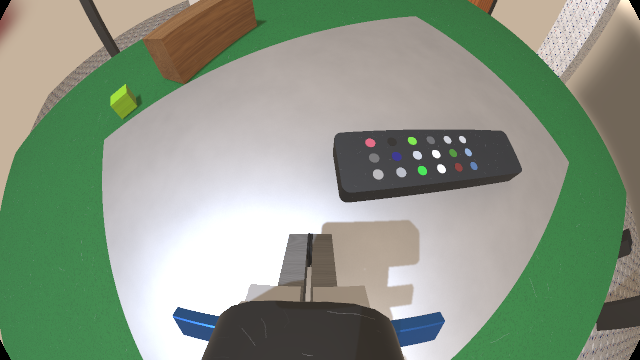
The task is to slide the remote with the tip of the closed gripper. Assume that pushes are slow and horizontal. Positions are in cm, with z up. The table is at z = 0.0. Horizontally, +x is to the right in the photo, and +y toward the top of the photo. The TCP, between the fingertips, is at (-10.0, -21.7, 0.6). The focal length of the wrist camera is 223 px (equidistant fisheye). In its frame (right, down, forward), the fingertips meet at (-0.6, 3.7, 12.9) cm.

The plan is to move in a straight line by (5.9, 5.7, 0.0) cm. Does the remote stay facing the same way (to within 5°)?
No
